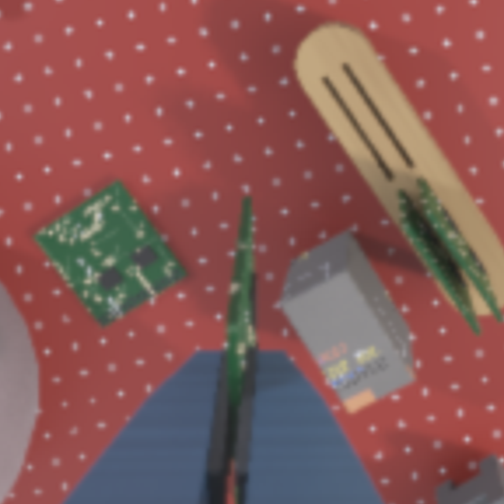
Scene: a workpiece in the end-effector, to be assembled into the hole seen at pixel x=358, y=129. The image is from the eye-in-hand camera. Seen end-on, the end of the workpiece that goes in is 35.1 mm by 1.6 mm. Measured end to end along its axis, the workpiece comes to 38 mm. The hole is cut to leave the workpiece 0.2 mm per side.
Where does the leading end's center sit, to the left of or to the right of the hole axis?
Left
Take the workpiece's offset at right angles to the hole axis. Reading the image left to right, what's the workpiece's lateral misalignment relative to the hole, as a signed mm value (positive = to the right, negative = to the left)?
-18 mm
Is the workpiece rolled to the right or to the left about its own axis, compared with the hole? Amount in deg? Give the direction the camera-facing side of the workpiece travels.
35° right
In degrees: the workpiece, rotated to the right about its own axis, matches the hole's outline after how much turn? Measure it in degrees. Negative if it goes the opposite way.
-35
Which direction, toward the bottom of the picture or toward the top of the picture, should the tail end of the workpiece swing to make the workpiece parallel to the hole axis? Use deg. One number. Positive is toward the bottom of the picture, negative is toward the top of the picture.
-10
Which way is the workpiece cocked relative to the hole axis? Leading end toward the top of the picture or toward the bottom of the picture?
Up
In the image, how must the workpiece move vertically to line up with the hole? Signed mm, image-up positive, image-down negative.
+11 mm
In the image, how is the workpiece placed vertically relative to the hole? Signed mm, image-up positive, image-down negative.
-11 mm
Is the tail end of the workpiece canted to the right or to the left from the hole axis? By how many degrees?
5° right
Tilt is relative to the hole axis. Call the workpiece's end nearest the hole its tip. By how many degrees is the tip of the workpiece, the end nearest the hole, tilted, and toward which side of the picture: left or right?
5° to the left
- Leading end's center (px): [250, 282]
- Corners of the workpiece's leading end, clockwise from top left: [243, 194], [252, 194], [257, 361], [248, 361]
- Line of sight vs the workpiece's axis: 32°
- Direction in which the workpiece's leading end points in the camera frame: [-0.03, -0.40, 0.92]
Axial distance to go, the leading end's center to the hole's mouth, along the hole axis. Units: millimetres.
Unclear when looking along the axis: roughly 76 to 100 mm. A look from the side would settle it.
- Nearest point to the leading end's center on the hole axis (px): [352, 225]
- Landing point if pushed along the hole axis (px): [294, 166]
